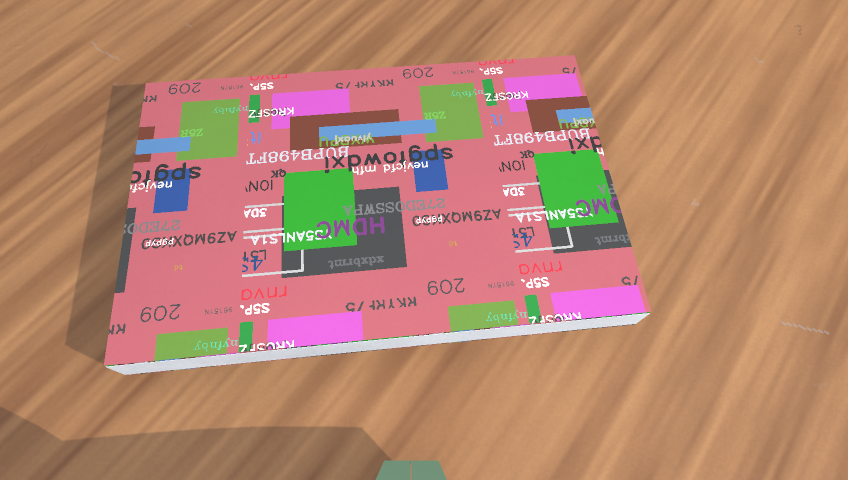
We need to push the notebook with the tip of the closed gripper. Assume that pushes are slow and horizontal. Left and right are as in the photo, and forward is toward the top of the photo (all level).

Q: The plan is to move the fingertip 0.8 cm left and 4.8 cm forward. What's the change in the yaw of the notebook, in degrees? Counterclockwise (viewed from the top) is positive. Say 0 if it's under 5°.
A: 0
